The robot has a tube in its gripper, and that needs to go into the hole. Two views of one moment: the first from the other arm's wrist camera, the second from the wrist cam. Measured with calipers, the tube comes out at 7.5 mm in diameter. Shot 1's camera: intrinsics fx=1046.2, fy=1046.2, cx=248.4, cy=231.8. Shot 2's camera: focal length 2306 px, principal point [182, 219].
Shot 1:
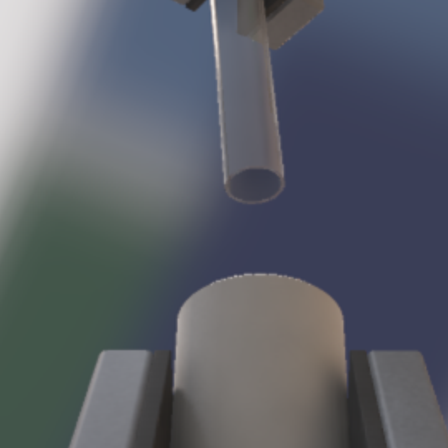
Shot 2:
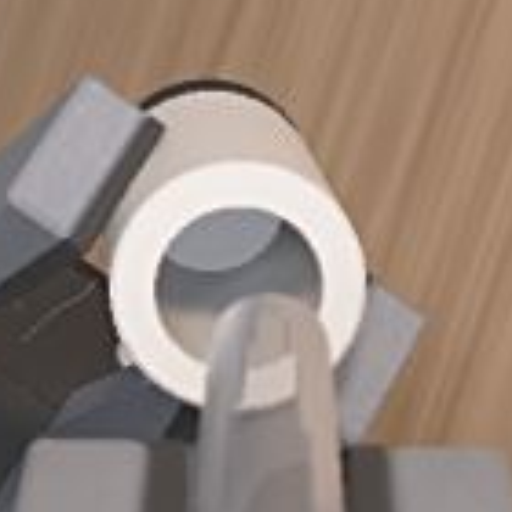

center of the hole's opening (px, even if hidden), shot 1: [260, 322]
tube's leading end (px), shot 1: [254, 185]
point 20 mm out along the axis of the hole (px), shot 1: [260, 187]
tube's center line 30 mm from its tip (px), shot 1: [239, 20]
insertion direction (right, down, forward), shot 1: [-0.01, 0.77, -0.64]
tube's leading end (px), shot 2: [269, 352]
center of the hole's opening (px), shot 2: [238, 289]
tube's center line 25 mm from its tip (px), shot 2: [267, 486]
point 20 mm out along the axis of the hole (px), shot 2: [263, 368]
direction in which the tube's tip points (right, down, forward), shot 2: [0.04, -0.21, 0.98]
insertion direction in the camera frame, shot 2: [-0.05, -0.22, 0.98]
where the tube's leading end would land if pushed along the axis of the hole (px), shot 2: [242, 268]
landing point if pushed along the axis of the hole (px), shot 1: [254, 328]
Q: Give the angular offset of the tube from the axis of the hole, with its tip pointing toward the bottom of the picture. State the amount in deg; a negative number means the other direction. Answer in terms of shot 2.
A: 0
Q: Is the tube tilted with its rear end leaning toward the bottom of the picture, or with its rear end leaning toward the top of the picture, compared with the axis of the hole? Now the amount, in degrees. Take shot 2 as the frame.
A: 0°
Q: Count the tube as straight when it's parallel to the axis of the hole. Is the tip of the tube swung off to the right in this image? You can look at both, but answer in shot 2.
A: Yes.
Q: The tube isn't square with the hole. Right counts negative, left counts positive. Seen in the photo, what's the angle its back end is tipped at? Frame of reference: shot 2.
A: 5°
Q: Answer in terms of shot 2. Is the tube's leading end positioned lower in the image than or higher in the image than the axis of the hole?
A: higher
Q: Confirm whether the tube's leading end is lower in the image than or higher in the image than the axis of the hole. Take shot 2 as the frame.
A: higher
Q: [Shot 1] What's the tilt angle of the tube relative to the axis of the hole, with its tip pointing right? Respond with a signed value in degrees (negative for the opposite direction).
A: 4
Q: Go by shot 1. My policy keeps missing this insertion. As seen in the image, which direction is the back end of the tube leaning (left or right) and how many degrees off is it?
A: Left, 4 degrees
